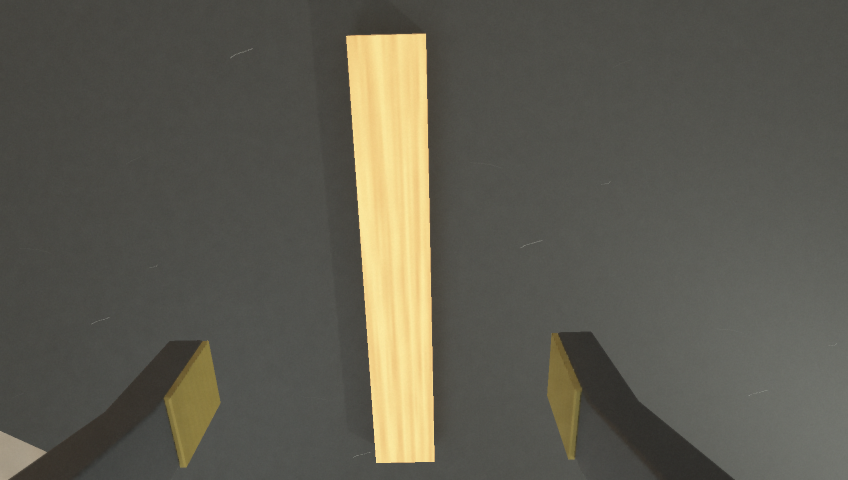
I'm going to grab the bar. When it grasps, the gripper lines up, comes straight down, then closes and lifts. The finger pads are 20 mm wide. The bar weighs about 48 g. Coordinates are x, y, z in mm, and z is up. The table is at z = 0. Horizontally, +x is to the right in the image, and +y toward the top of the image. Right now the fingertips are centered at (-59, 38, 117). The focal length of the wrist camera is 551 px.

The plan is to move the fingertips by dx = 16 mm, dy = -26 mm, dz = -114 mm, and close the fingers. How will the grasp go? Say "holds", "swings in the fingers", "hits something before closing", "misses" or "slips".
holds

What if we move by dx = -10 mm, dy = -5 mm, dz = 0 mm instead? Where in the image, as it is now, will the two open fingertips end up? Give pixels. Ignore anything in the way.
(180, 389) and (509, 382)

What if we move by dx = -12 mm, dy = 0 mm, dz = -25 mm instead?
(203, 323) and (490, 316)

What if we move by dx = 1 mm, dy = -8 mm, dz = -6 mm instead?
(230, 382) and (546, 375)

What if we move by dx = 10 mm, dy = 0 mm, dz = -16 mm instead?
(269, 340) and (572, 333)

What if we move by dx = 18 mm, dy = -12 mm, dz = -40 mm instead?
(314, 332) and (573, 326)

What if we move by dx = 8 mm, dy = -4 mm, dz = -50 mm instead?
(289, 298) and (540, 292)
